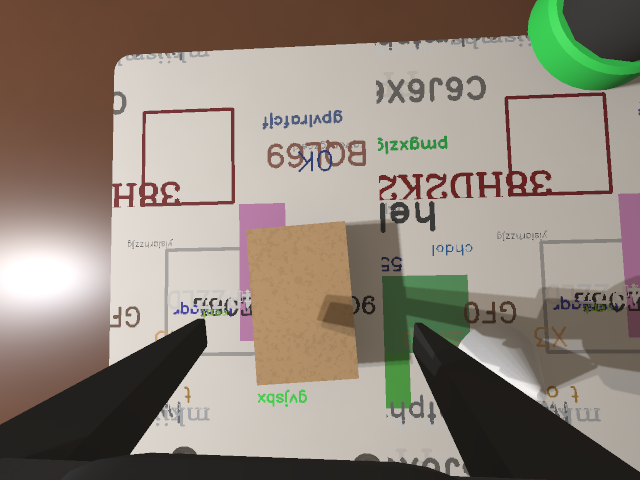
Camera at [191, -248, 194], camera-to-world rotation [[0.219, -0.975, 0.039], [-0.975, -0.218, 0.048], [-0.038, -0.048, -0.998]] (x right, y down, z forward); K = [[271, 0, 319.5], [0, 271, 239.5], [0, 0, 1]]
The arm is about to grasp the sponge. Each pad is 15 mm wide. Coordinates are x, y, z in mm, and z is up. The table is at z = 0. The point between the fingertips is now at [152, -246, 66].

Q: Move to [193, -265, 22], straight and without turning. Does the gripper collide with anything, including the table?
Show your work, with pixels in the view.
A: Path of the gripper's tip: [308, 333] to [357, 256]
Height above the table: 66 mm to 22 mm
After 55 mm, a finger hits the sponge at [271, 271].
Answer: Yes
